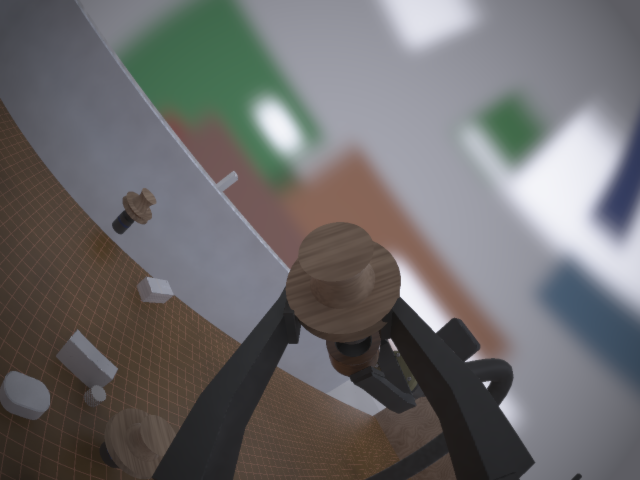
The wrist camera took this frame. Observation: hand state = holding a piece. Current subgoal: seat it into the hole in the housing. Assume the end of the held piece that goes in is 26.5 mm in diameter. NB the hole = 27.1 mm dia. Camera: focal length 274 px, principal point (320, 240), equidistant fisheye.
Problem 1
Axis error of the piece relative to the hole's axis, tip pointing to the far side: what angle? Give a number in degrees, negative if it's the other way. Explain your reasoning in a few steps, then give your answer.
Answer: If it were straight, the piece would be seen about 28° from end-on
It's seen about 24° from end-on
Its rear end leans 28 - 24 = 4° to the near side, so its tip points to the far side
Answer: 4
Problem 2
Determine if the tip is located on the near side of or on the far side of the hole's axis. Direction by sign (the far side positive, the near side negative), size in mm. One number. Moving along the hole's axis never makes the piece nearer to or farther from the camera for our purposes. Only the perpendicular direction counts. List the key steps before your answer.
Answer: Tip at (352, 326), hole at (353, 339)
Gap along the axis ≈ 28.4 mm
Pushed straight in, it lands at (353, 344)
Its miss has a component of 4.3 px to the near side
Scale that way ≈ 1.16 px/mm
Offset = 4.3 / 1.16 = 3.7 mm
Answer: -3.7
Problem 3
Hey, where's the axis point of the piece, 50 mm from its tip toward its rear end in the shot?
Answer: (344, 288)
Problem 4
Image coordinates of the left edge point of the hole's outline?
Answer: (335, 340)
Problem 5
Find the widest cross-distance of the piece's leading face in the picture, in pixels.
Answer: 37 px
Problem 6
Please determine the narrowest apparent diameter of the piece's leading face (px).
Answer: 33 px
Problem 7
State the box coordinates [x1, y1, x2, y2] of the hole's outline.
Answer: [335, 324, 370, 355]
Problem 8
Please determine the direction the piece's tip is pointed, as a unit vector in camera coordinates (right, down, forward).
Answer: [0.19, 0.66, 0.73]
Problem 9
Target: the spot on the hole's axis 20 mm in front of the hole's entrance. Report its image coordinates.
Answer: (352, 327)
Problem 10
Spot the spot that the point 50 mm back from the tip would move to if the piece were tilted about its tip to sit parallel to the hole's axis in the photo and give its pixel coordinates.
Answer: (349, 282)
